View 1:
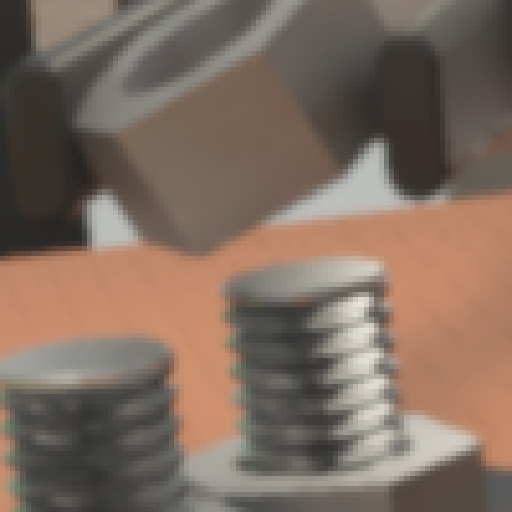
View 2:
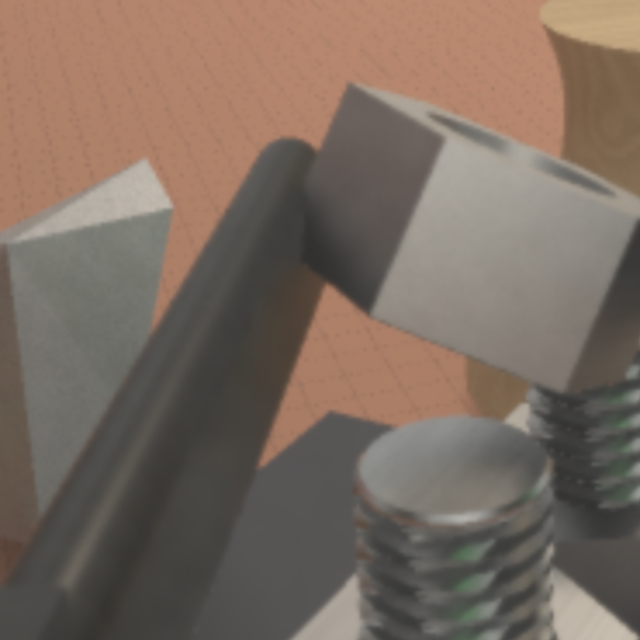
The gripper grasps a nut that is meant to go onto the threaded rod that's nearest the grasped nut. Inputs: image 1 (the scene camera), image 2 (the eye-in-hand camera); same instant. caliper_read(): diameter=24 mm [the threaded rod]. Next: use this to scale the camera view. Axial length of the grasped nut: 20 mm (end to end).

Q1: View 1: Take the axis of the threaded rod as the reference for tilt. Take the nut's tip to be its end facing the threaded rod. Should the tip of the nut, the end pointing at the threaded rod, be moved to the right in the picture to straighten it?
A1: No
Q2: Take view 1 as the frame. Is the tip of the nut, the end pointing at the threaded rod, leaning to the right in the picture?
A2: Yes
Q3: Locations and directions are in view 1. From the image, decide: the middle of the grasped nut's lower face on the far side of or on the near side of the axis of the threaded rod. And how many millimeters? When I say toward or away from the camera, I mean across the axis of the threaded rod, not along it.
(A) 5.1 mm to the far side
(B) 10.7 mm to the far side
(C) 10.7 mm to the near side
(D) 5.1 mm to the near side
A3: D
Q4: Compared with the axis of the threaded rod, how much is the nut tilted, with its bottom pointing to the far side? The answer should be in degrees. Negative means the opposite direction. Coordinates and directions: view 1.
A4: 9
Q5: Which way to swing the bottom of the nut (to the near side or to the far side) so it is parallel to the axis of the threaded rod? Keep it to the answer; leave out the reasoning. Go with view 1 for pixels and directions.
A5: near side
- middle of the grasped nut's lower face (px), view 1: [281, 165]
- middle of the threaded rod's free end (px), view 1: [303, 275]
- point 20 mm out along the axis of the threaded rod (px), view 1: [287, 130]
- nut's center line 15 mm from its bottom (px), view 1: [220, 73]
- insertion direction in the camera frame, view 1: [0.10, 0.96, 0.26]
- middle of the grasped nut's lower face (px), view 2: [453, 314]
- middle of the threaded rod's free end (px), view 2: [453, 462]
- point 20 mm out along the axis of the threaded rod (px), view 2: [450, 303]
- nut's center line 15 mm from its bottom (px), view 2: [504, 196]
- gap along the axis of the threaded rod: 16.2 mm
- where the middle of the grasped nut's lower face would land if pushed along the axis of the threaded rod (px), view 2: [456, 439]
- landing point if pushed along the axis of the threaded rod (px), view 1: [294, 284]
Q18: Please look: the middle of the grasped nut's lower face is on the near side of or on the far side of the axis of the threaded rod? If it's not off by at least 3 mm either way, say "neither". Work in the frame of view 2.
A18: far side
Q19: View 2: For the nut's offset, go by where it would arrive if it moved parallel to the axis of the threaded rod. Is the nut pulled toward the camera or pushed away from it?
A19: pushed
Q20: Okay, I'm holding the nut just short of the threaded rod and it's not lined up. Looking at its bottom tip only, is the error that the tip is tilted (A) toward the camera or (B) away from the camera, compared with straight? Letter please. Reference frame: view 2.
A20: A
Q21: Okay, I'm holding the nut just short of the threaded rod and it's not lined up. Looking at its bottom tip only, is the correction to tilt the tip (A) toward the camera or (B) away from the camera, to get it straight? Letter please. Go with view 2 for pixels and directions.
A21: B
